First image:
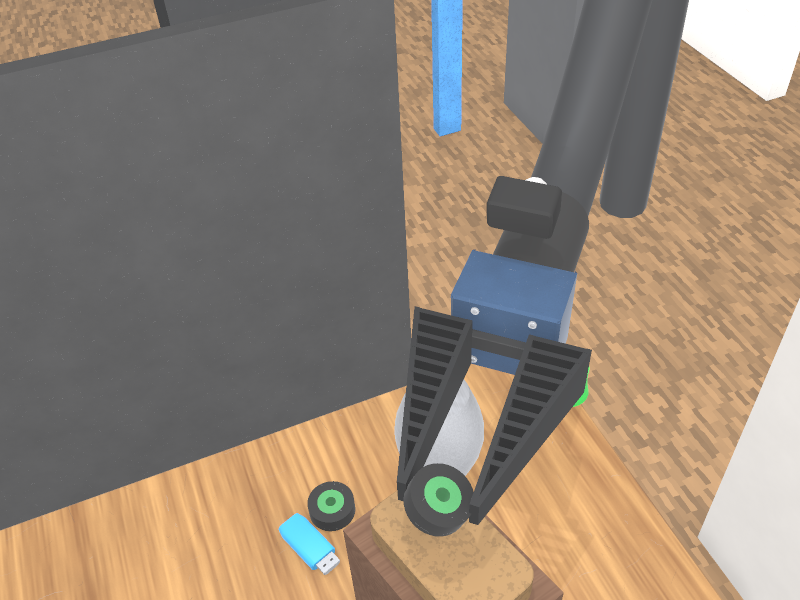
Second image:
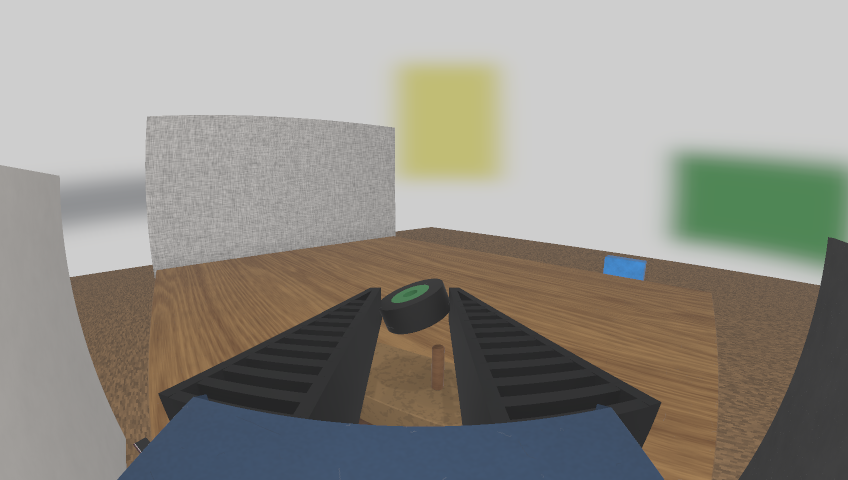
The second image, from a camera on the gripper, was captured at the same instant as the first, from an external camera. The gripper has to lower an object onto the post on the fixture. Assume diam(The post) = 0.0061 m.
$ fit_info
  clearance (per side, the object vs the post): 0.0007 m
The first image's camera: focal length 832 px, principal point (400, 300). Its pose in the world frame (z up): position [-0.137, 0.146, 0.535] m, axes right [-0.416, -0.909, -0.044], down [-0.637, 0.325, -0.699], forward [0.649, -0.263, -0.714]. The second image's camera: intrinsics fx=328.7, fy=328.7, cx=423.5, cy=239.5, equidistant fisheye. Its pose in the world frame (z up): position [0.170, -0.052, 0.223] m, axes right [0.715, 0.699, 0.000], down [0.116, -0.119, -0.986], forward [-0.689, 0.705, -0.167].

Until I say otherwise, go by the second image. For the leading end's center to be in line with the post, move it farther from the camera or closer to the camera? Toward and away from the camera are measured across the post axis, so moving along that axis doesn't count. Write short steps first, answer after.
The second image: leading end at (419, 317), post at (438, 346)
The first image: leading end at (434, 504), post at (425, 494)
Let g be the gap along the axis, d the offset away from the second image's camera, and s the offset to the right in the second image
s ≈ -9.1 mm
In the second image it looks 14.4 mm out along the axis: 0.88 g + 0.47 d + 0.02 s = 14.4
In the first image it looks -5.5 mm out along the axis: 0.52 g - 0.79 d + 0.33 s = -5.5
Solving: g = 11.0 mm, d = 10.4 mm
Final answer: Closer
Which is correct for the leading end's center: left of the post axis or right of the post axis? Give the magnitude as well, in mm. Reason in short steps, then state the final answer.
Leading end at (419, 317), post at (438, 346)
Gap along the axis ≈ 10.9 mm
Pushed straight on, it lands at (419, 337)
Its miss has a component of 18.7 px left
Scale that way ≈ 2.06 px/mm
Offset = 18.7 / 2.06 = 9.1 mm
Final answer: 9.1 mm left
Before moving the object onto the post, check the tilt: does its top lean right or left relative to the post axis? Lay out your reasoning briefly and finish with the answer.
Leading end at (419, 317)
10 mm back along its center line: (412, 299)
If it were straight, that would be at (419, 298)
The difference has a component of 7.2 px left
At about 2.08 px/mm, that's 7.2 / 2.08 = 3.5 mm
Its top leans asin(3.5 / 10) = 20° that way, so its leading end points right
Final answer: Left
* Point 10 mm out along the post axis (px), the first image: (425, 483)
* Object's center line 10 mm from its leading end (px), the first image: (440, 497)
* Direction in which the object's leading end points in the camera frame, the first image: [-0.28, 0.57, 0.77]
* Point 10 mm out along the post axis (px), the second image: (438, 327)
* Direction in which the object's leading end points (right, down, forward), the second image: [0.34, 0.93, 0.15]
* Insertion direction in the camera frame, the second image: [0.00, 0.99, 0.17]
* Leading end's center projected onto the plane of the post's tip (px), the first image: (435, 515)
